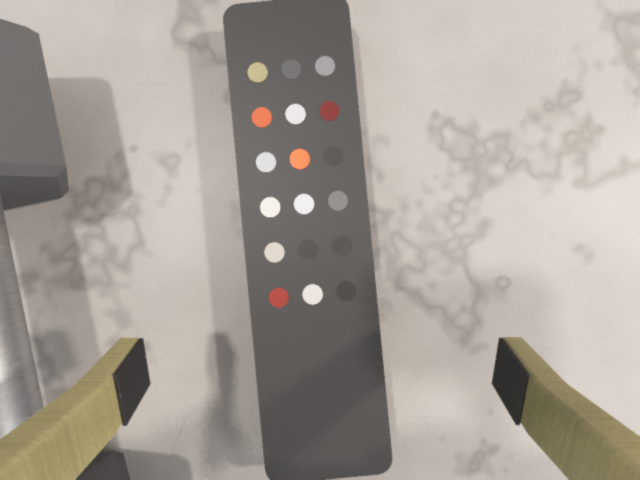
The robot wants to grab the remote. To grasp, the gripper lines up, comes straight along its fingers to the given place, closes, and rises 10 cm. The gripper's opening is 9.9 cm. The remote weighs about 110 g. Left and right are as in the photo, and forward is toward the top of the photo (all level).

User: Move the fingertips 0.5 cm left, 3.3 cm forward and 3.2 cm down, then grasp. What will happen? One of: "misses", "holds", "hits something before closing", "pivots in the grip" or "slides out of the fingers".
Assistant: holds

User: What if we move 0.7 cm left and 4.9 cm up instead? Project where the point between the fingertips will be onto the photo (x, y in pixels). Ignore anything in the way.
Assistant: (281, 441)
